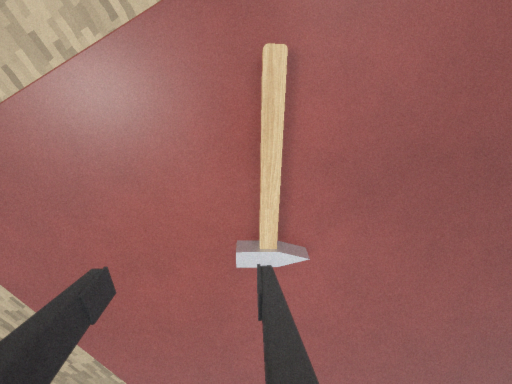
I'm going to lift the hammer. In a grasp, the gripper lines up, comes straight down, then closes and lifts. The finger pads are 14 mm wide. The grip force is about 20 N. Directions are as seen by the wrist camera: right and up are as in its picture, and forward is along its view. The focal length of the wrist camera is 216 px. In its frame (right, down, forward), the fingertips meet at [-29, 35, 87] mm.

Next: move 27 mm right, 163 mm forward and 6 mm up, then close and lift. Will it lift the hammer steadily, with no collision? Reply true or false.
true

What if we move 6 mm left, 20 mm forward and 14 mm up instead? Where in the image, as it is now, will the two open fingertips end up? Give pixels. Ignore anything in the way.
[127, 234] and [245, 232]

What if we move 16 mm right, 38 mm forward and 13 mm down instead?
[183, 275] and [283, 273]

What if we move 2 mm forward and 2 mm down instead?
[116, 282] and [257, 279]
